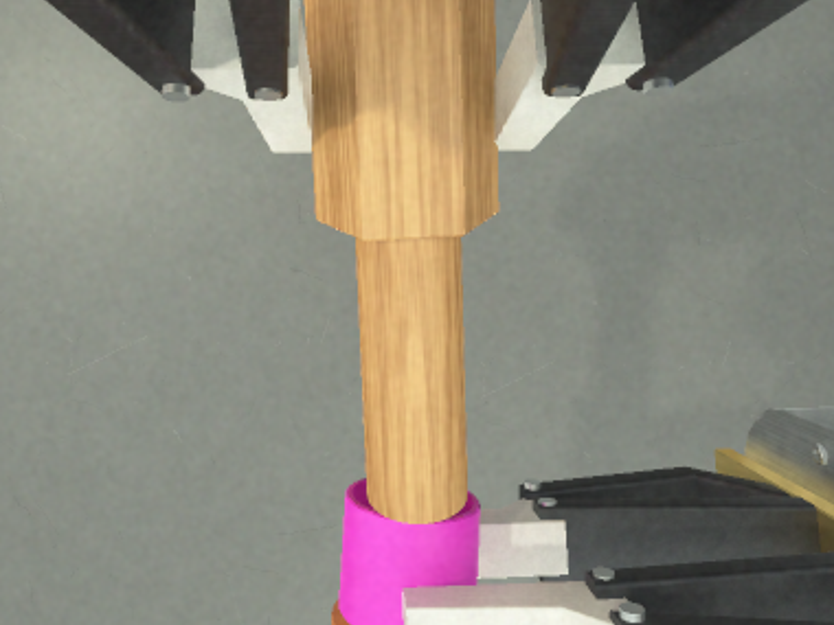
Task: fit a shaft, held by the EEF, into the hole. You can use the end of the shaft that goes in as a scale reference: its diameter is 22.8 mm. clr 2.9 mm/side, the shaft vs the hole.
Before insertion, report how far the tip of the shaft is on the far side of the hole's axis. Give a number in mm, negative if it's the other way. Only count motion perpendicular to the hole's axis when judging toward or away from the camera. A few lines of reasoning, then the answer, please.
Leading end at (417,491), hole at (412,495)
Gap along the axis ≈ 3.4 mm
Pushed straight in, it lands at (416,506)
Its miss has a component of 10.7 px nearer to the camera
Scale that way ≈ 1.51 px/mm
Offset = 10.7 / 1.51 = 7.1 mm
=> -7.1

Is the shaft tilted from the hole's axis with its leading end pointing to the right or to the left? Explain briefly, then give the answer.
Leading end at (417,491)
50 mm back along its center line: (409,278)
If it were straight, that would be at (427,267)
The difference has a component of 17.0 px to the left
At about 4.43 px/mm, that's 17.0 / 4.43 = 3.8 mm
Its rear end leans asin(3.8 / 50) = 4° that way, so its leading end points to the right
=> right

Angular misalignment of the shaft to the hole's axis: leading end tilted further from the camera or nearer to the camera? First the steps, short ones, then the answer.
If it were straight, the shaft would be seen about 72° from end-on
It's seen about 56° from end-on
Its rear end leans 72 - 56 = 16° nearer to the camera, so its leading end points further from the camera
=> further
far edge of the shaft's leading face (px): (417,462)
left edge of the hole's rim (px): (352,489)
